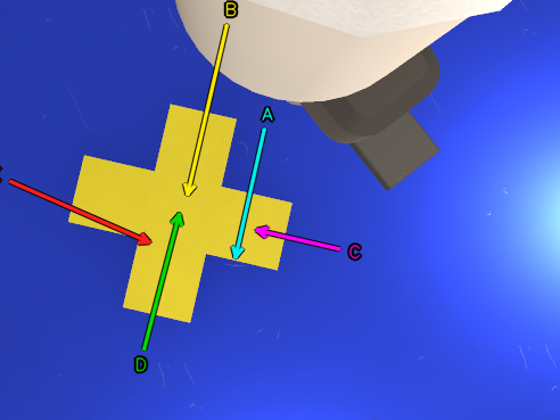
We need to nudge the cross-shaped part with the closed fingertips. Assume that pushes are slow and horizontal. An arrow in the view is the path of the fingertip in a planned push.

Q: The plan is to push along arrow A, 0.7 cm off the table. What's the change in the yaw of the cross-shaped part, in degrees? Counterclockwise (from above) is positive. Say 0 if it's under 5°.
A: -33

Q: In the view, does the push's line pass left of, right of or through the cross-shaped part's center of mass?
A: Right of it

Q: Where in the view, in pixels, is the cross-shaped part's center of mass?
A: (180, 212)

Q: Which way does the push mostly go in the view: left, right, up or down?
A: down

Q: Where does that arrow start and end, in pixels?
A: From (264, 129) to (235, 256)
